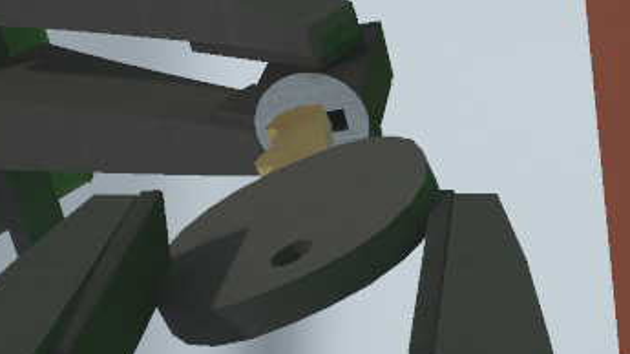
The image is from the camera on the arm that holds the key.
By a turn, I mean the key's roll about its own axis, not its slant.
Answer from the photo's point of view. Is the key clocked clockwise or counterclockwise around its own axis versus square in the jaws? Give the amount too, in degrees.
counterclockwise, 22°

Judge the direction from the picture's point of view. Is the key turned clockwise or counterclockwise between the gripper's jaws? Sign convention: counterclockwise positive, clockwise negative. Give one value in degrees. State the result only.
22

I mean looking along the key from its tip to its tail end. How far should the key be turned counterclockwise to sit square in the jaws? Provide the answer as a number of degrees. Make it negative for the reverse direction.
22

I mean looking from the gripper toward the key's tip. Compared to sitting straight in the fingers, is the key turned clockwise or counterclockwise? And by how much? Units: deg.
counterclockwise, 22°
